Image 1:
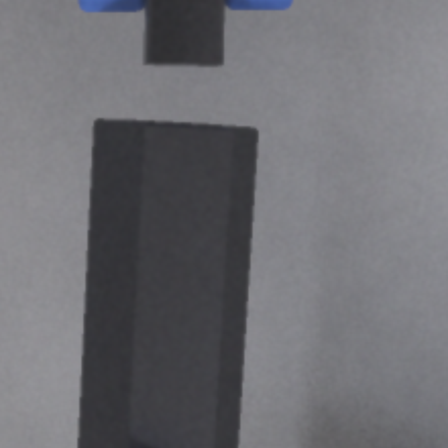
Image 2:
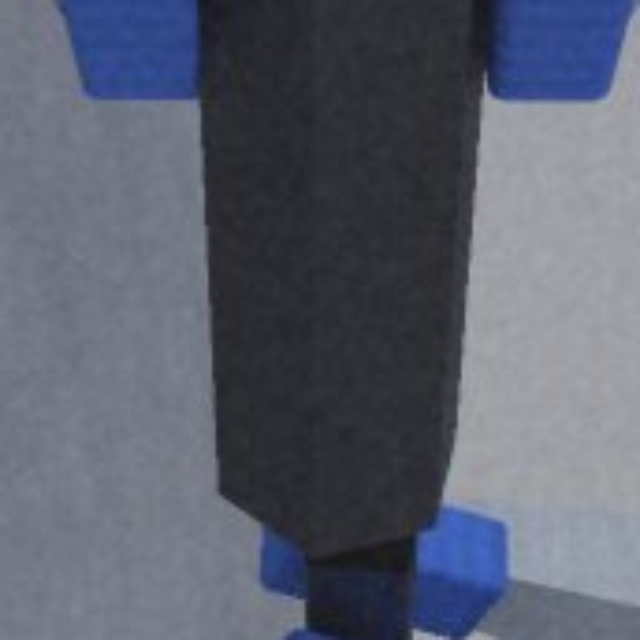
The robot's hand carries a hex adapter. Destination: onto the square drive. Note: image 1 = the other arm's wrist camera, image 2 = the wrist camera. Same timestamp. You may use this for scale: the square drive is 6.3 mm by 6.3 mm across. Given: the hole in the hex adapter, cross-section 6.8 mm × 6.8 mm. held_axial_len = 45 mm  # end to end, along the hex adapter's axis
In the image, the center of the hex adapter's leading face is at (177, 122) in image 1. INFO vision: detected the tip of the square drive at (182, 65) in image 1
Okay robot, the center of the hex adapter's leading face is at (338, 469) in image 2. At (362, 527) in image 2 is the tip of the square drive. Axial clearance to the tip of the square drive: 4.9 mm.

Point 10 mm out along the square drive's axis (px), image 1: (180, 183)
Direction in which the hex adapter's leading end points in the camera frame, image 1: [0.06, -0.99, -0.10]
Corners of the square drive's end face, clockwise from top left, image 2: (315, 483), (420, 491), (411, 574), (303, 564)
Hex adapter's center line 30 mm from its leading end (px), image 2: (345, 37)
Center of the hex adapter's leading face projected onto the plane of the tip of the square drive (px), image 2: (338, 522)
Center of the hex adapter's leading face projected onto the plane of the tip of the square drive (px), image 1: (178, 65)

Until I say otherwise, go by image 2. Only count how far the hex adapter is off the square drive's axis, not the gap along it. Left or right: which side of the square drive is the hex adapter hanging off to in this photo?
left

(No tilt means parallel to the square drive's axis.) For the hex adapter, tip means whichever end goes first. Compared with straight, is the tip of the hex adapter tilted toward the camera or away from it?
The tip is tilted 2° toward the camera.

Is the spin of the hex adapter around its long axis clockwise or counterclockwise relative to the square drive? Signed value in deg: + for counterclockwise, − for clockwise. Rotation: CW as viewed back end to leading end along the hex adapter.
+25

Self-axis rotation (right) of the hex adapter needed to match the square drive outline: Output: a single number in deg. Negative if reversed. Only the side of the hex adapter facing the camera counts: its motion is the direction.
-25

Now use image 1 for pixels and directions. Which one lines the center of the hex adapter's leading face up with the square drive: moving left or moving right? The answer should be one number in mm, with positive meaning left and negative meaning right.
-0.3
